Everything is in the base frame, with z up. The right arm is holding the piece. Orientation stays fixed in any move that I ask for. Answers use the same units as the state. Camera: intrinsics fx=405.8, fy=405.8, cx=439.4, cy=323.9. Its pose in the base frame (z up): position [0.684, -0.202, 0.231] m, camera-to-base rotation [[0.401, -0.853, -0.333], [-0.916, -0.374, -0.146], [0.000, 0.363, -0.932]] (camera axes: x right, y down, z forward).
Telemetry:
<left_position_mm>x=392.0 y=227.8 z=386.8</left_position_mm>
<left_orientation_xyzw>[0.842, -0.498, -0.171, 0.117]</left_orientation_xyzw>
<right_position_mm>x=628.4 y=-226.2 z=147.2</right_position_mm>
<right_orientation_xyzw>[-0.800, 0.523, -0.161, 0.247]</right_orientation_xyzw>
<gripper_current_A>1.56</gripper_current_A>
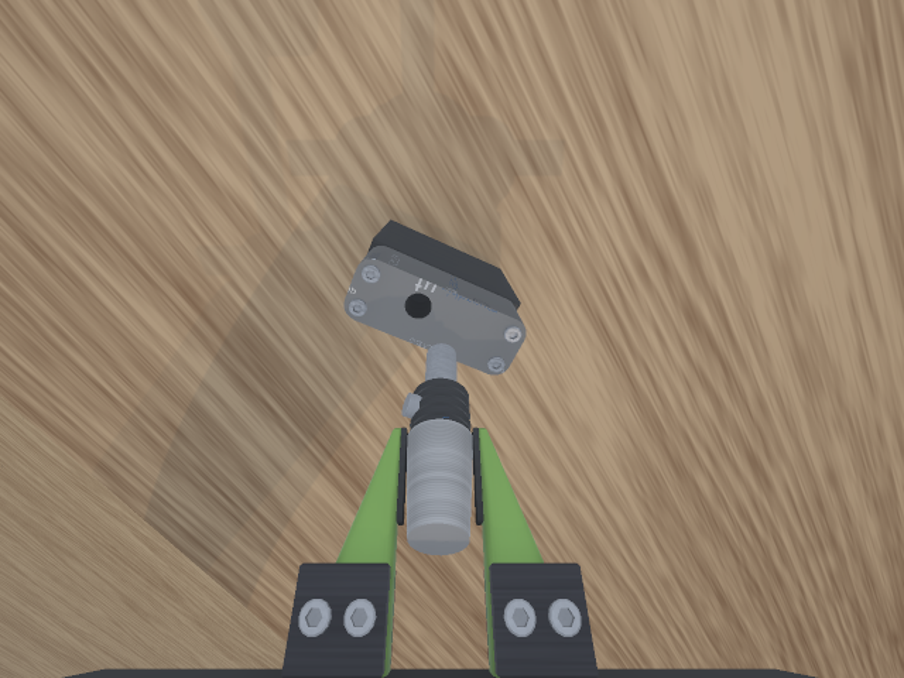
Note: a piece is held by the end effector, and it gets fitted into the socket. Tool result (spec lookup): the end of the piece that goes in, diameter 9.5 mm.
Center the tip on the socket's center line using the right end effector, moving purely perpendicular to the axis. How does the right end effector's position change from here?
x=4.6 y=11.2 z=0.0

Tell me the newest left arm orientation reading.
[0.842, -0.498, -0.171, 0.117]

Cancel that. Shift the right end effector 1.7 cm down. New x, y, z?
x=628.4 y=-226.2 z=130.2
